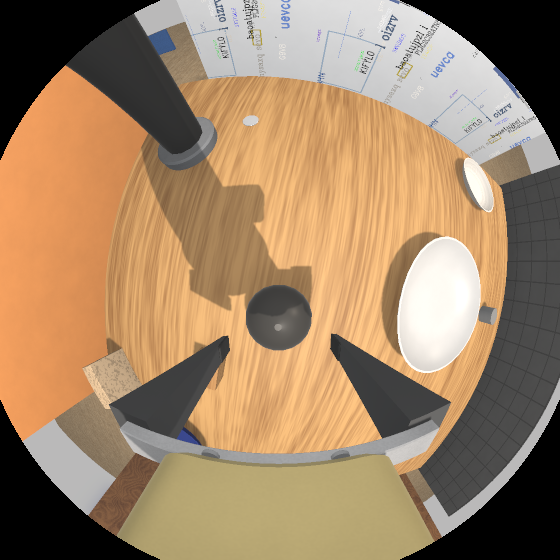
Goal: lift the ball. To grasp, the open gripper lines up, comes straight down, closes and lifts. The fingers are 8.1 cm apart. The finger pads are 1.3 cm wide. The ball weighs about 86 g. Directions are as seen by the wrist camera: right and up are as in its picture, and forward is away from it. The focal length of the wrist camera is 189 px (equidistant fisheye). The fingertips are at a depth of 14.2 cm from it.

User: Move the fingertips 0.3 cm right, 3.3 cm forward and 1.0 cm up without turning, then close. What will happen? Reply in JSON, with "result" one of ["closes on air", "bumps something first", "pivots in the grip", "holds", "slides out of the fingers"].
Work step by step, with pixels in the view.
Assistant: Open fingertips: (240, 322) and (325, 320)
Their height above the table: 4.1 cm
Way in: clear.
The fingers overlap it by 2.4 cm from their tips.
Width at the pads: 6.1 cm
Once gripped, the pads press on it about 10° from head-on.
Weight: about 86 g
Center of mass: (278, 317), 0.2 cm horizontally from the middle of where it's gripped
The pads can hold that.
Answer: {"result": "holds"}

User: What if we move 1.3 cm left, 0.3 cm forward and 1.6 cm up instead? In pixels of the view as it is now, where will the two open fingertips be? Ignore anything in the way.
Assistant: (214, 322) and (314, 321)

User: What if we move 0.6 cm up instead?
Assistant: (228, 336) and (330, 334)

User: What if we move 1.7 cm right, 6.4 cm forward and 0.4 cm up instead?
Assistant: (259, 321) and (330, 319)

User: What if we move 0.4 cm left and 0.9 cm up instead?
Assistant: (224, 332) and (326, 331)
